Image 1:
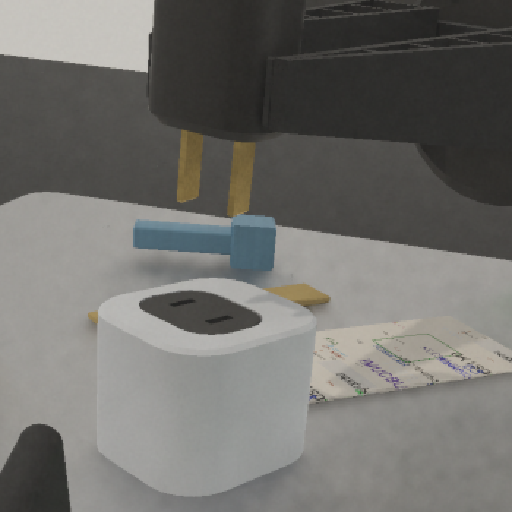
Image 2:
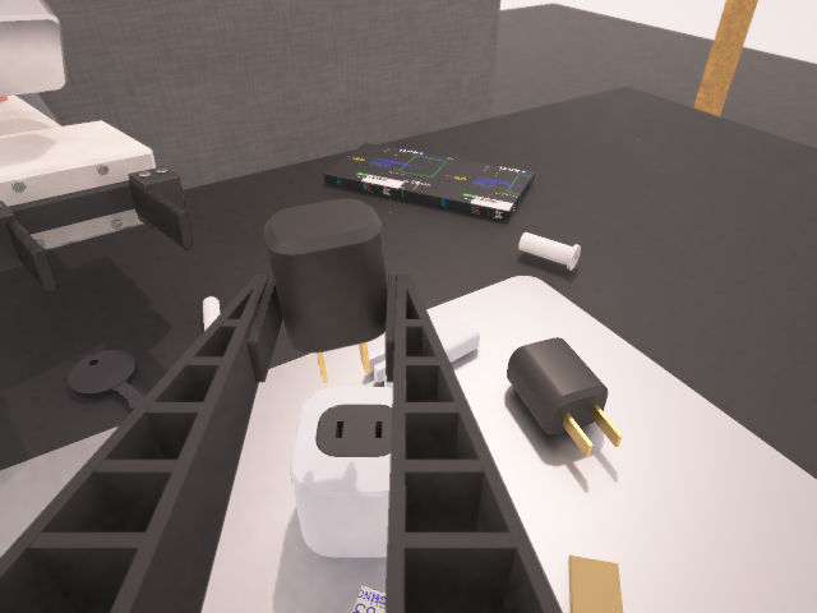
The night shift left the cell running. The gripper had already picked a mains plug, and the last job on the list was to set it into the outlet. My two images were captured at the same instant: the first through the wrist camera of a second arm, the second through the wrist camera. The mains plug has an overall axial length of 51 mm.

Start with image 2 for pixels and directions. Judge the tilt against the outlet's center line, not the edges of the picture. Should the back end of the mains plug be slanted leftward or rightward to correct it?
It should be slanted rightward.
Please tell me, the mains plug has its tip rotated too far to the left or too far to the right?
Too far to the right.
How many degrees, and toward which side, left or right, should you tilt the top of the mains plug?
2.5 degrees, right
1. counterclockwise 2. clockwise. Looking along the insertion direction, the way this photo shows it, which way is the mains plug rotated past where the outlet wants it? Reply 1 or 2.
1
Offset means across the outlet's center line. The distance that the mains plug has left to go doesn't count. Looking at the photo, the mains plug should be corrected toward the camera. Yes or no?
Yes
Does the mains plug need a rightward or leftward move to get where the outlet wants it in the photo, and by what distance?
Rightward, 3 mm
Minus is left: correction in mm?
3 mm
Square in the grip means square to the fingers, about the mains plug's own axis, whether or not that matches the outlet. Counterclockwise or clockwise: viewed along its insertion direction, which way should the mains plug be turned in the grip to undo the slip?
It should be turned clockwise in the grip.
